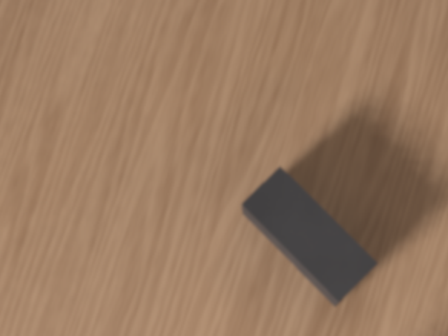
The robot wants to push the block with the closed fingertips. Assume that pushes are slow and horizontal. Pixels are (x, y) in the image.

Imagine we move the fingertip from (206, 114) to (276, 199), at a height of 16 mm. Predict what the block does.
It slides along with almost no turn.
